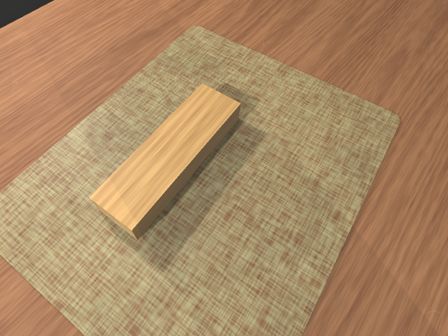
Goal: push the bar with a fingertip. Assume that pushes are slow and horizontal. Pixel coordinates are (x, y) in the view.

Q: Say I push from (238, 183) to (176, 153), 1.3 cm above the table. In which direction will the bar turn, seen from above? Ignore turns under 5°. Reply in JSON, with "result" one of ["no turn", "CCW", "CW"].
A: {"result": "no turn"}
